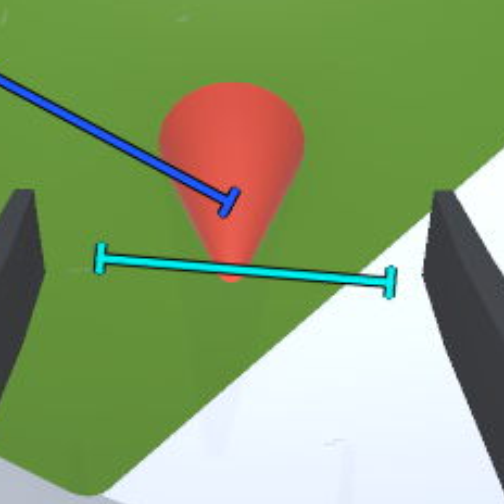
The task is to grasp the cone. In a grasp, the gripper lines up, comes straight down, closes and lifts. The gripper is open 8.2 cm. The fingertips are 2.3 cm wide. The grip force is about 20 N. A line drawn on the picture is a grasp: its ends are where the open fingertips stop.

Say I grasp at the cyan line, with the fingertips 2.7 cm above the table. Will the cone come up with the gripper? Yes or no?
No
